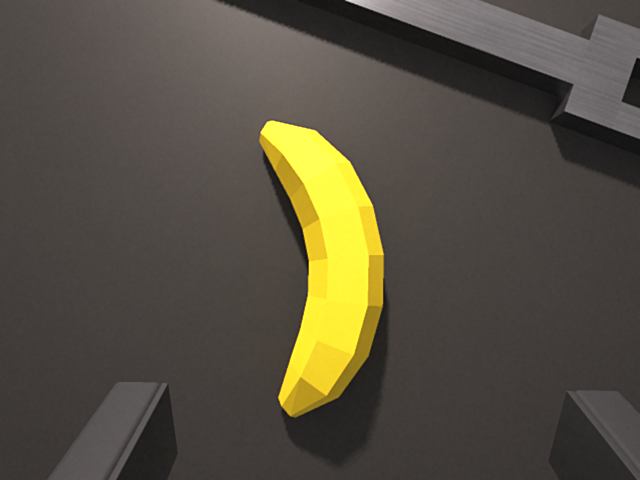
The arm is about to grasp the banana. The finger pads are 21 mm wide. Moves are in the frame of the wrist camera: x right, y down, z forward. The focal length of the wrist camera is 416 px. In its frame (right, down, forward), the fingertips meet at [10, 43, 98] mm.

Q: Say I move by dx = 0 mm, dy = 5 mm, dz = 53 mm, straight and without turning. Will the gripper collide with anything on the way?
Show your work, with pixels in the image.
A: Path of the gripper's tip: [364, 422] to [349, 371]
Height above the table: 104 mm to 50 mm
Nothing is in the way.
Answer: No
